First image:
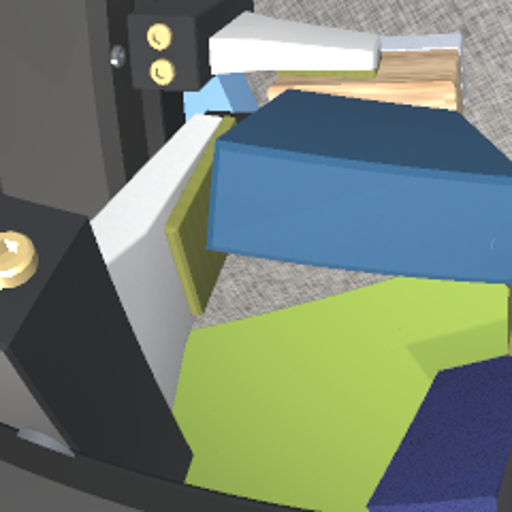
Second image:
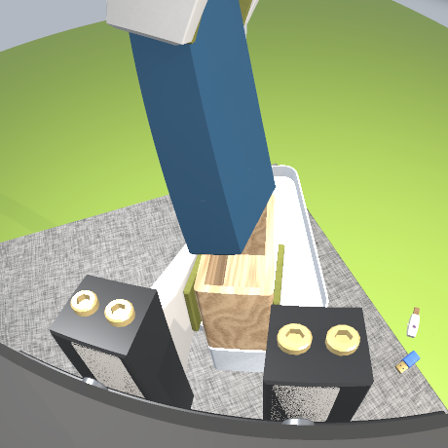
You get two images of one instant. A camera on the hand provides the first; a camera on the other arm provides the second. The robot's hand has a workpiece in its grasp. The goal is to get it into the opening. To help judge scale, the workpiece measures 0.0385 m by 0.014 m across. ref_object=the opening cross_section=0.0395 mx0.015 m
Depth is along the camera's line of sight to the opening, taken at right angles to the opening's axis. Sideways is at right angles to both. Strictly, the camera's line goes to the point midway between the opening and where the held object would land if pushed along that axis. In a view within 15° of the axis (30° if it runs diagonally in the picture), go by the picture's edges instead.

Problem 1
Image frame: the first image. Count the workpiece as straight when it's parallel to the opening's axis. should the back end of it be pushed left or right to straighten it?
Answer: left
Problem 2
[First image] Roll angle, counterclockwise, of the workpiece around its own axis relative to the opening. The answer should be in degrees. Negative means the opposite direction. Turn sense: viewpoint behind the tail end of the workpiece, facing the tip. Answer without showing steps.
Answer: -11
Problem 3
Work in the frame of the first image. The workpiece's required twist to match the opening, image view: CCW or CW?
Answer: CCW
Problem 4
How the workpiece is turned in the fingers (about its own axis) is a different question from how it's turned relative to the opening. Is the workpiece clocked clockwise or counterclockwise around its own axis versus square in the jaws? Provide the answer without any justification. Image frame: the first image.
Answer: clockwise
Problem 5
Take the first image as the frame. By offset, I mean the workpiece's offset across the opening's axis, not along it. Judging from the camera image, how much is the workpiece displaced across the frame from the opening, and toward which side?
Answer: 2 mm toward the right
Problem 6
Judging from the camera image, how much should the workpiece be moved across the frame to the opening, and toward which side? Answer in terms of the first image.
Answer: 2 mm toward the left
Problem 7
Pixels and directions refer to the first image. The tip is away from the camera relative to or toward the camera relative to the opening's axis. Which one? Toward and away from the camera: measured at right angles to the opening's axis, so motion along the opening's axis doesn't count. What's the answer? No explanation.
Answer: toward
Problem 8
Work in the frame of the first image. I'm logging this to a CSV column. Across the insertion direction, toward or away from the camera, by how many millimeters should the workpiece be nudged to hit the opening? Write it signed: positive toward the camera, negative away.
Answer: -1
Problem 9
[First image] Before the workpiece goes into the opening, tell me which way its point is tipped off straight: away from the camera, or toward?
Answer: Away
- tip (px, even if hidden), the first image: (368, 129)
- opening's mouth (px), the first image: (362, 124)
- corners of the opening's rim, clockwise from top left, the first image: (277, 95), (444, 91), (448, 151), (285, 154)
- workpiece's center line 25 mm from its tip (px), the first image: (368, 148)
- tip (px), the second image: (239, 218)
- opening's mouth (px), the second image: (240, 235)
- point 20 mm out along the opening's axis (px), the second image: (238, 177)
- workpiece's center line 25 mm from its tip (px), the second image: (218, 136)
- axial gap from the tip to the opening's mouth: 0.4 cm
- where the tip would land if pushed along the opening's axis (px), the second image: (239, 230)
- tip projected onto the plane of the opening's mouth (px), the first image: (371, 123)
